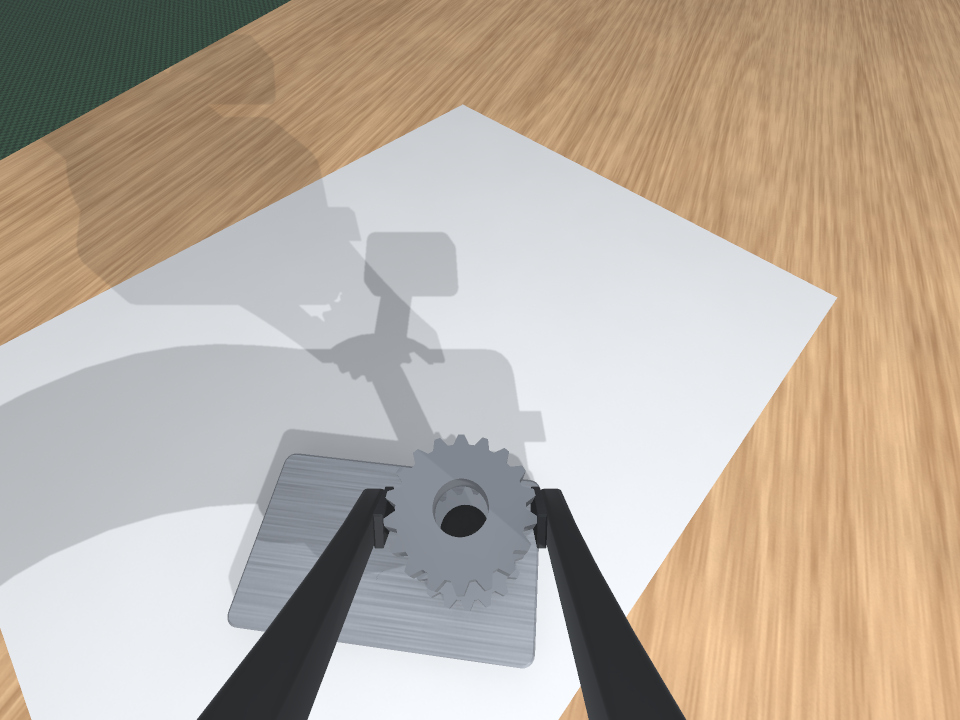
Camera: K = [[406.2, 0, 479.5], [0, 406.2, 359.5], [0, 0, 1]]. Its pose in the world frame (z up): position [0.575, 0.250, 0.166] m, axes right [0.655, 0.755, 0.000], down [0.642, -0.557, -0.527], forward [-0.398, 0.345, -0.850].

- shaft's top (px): [464, 529]
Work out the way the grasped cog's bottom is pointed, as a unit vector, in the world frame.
[0.00, -0.01, -1.00]
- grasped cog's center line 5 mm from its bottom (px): [461, 509]
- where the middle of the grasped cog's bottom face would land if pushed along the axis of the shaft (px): [462, 517]
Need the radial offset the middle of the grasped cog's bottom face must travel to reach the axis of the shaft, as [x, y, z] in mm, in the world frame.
[2.7, -1.5, 0.0]
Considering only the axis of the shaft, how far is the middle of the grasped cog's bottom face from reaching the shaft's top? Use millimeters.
Hard to tell when looking along the axis: roughly 1 to 14 mm. A look from the side would help.
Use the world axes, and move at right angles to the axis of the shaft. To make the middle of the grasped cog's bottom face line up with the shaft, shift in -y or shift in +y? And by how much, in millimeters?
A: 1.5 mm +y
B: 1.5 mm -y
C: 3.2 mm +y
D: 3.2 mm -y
B
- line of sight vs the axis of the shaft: 9.4°
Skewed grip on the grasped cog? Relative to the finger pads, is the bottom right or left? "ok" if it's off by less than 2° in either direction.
ok
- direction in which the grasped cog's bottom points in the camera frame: [-0.01, 0.53, 0.85]
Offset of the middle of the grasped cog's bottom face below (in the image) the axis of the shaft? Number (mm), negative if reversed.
-3.0
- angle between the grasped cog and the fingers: 42.9°
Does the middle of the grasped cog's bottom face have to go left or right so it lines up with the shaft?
right
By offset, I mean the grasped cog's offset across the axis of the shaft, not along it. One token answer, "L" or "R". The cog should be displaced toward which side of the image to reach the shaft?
R
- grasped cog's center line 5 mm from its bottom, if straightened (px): [460, 509]
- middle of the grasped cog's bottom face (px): [461, 513]
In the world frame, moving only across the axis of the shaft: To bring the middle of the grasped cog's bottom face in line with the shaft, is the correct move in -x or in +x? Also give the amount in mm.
2.7 mm +x
